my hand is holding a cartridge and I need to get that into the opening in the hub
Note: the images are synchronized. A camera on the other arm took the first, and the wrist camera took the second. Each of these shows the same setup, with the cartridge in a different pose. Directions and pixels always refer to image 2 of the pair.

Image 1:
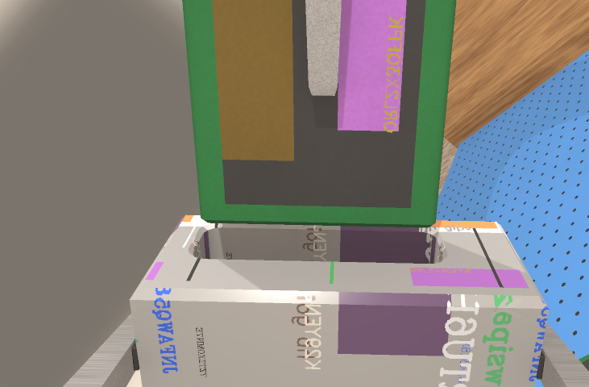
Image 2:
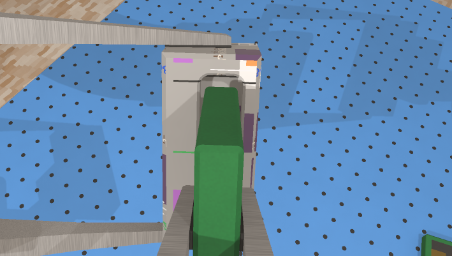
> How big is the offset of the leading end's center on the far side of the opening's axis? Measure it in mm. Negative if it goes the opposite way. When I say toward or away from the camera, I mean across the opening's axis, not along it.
0.0
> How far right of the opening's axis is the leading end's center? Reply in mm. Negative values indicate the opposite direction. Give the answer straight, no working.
0.0
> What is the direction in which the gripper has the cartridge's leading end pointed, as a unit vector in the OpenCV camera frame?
[0.03, -0.28, 0.96]

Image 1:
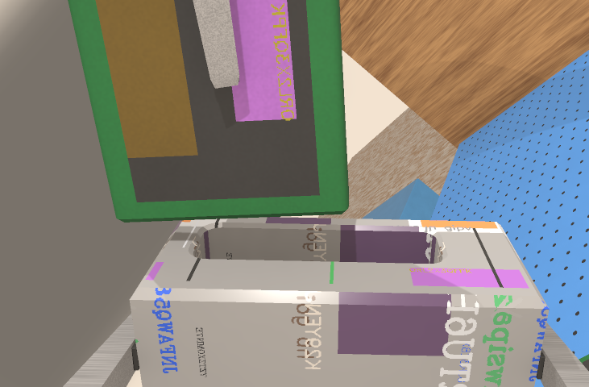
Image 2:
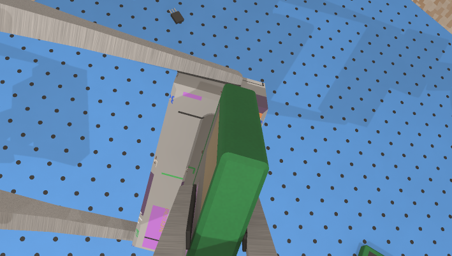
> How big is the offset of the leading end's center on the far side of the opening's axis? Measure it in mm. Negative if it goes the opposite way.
-17.6
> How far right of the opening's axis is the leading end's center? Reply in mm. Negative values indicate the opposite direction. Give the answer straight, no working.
3.9
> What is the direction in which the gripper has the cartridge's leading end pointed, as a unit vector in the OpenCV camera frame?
[0.04, -0.33, 0.94]
